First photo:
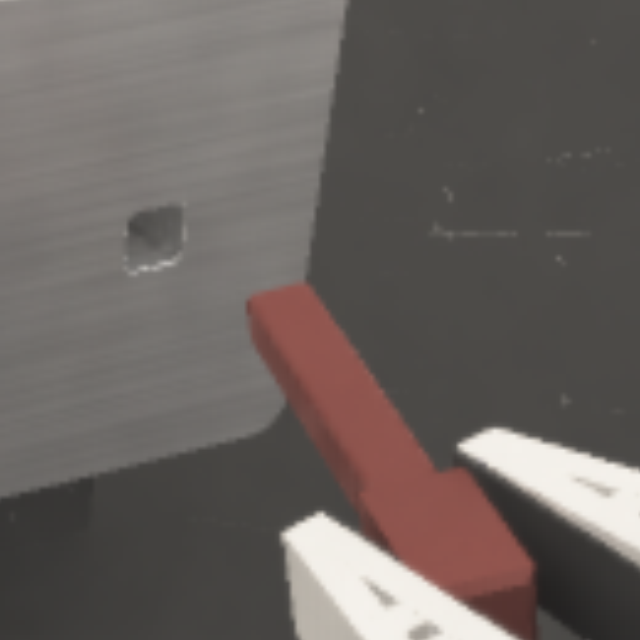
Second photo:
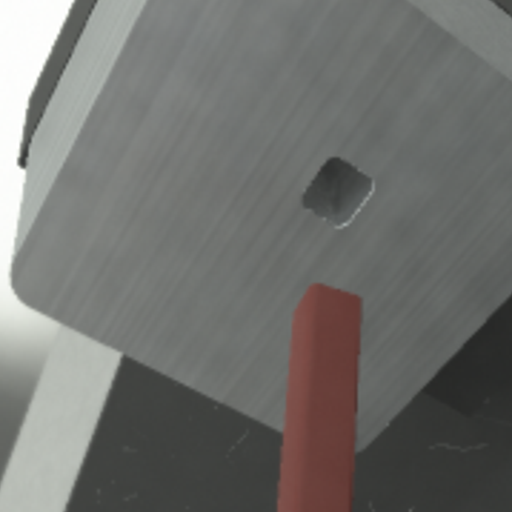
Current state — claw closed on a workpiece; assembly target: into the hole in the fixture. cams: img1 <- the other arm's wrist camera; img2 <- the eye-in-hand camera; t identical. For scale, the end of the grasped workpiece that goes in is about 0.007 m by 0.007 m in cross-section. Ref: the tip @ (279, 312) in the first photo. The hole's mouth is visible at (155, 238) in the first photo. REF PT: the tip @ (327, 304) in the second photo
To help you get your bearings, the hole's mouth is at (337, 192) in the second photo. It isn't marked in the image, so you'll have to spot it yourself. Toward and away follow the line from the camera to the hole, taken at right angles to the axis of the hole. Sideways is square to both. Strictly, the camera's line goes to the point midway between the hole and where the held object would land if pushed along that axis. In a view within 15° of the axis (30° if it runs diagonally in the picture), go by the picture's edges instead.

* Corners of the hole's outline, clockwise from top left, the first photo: (129, 214), (186, 202), (179, 261), (123, 273)
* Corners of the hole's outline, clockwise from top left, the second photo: (332, 153), (378, 183), (342, 230), (297, 202)
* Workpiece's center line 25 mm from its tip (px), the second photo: (316, 479)
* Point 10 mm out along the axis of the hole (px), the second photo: (346, 230)
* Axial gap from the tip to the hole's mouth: 26.7 mm
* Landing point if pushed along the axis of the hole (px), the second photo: (306, 197)
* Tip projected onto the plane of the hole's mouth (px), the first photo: (138, 216)
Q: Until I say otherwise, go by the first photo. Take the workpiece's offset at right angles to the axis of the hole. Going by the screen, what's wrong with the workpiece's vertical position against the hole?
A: It's high
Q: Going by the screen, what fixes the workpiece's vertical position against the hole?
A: Bring it lower
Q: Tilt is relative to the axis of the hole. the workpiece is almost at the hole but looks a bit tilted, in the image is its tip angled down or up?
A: its tip is angled up.
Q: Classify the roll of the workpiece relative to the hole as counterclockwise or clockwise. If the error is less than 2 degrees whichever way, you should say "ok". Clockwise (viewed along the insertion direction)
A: Counterclockwise
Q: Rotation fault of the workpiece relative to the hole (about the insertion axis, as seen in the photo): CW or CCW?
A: CCW
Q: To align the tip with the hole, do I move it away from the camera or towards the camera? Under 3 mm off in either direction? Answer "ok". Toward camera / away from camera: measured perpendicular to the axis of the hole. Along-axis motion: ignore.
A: Away
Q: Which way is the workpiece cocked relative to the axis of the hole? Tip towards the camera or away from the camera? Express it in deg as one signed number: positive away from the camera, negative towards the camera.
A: 13
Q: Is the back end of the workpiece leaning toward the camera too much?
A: Yes
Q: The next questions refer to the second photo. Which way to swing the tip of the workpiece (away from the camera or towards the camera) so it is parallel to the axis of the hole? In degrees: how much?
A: Away, 14 degrees
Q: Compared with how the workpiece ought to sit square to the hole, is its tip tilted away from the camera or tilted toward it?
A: Toward it
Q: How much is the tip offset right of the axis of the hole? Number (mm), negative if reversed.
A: -4.3
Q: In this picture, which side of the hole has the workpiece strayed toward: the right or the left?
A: It has strayed toward the left.
